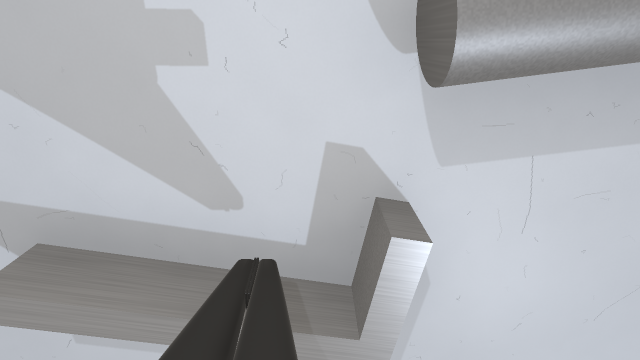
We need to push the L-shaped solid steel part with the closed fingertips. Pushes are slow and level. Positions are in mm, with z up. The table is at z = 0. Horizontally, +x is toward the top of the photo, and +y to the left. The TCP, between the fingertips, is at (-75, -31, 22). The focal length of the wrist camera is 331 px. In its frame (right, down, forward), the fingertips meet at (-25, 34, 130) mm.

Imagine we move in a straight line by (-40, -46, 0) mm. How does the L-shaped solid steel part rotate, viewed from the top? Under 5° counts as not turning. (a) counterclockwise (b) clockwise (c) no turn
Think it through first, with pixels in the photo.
The push goes from (257, 265) to (368, 338).
In the photo, it goes mostly right.
The center of mass is at (246, 296). Projected to the push's height, it's at (243, 305).
The push's line passes above the center of mass.
Pushing right, above the center of mass, turns it clockwise.
Answer: b

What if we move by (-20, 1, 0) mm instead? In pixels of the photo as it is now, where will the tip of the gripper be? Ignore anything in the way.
(258, 305)

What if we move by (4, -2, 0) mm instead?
(261, 256)

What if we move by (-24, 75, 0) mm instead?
(82, 315)

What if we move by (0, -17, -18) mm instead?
(303, 239)
